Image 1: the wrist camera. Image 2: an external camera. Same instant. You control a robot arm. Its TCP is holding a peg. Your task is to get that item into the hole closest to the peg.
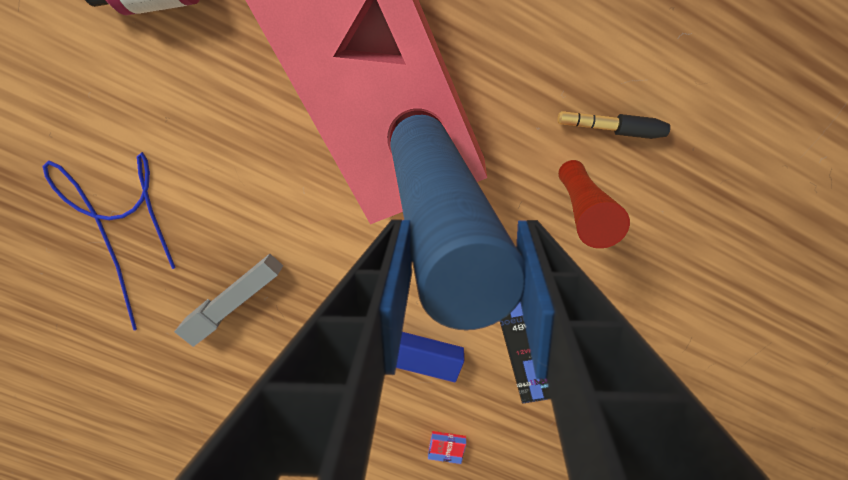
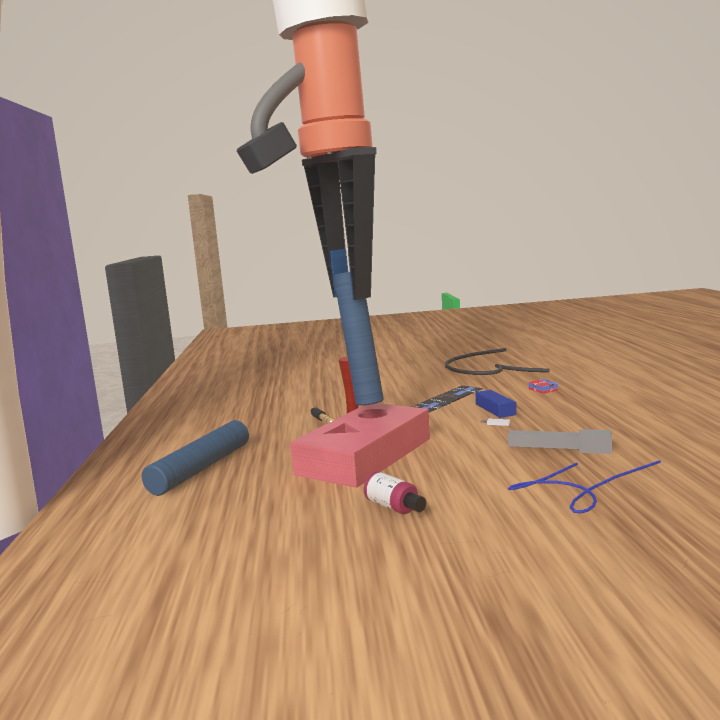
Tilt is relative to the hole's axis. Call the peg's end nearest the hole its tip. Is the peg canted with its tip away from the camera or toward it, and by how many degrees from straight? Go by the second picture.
Tip toward the camera, 8°
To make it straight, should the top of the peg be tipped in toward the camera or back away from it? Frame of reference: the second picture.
It should be tipped 8 degrees in toward the camera.
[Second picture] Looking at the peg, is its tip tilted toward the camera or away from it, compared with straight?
toward
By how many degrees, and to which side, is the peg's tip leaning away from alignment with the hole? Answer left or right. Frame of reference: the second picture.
6 degrees, right
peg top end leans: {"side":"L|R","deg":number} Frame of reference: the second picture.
{"side":"L","deg":6}
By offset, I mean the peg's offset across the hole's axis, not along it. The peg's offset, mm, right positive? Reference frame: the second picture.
-2 mm
